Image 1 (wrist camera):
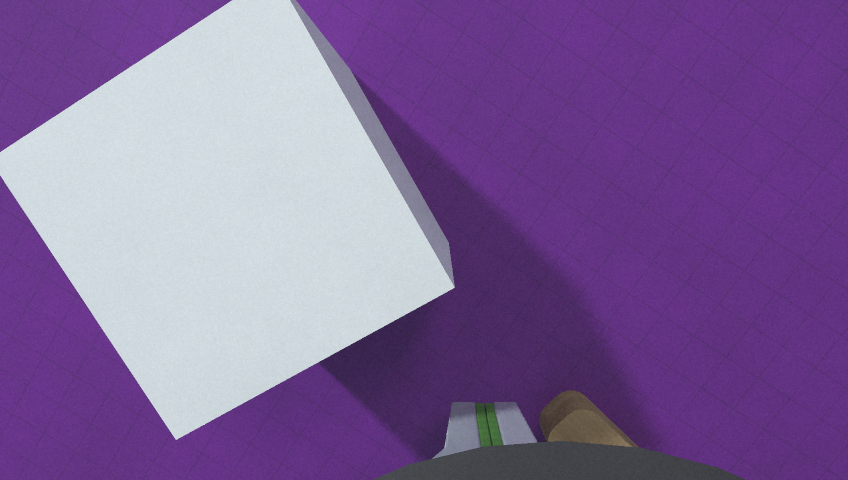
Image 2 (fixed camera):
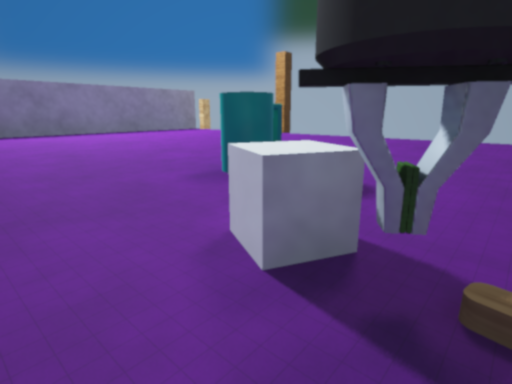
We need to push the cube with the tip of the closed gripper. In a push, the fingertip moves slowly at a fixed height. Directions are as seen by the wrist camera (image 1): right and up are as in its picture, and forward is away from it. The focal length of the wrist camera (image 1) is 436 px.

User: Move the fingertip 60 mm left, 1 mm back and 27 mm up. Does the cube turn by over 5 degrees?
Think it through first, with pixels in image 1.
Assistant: The push goes from (483, 427) to (243, 320).
In image 1, it goes mostly left.
The center of mass is at (283, 212).
The push's line passes below the center of mass.
Pushing left, below the center of mass, turns it clockwise.
Answer: Yes.

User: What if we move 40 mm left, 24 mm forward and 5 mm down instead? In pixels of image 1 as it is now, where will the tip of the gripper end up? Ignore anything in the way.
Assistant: (341, 409)
